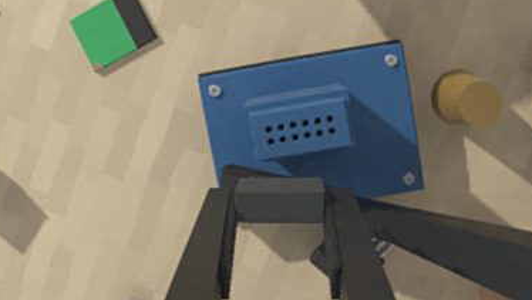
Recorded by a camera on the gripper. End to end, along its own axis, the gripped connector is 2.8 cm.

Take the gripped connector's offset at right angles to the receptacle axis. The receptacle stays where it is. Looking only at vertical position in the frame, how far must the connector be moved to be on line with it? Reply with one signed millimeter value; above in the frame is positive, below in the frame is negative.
+16 mm
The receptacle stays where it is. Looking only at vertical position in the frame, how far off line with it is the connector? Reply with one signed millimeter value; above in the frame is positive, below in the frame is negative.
-16 mm
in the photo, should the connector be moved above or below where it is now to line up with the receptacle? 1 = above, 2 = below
1
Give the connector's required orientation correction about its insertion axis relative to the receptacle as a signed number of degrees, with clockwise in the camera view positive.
-10.0°
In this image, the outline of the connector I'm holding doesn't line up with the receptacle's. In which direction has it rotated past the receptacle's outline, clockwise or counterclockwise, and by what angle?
Clockwise, 10.0°.
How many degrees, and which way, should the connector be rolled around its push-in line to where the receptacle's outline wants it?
10.0° counterclockwise.
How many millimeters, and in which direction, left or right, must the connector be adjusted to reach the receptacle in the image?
5 mm, right
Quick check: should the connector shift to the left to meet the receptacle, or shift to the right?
It should shift to the right.
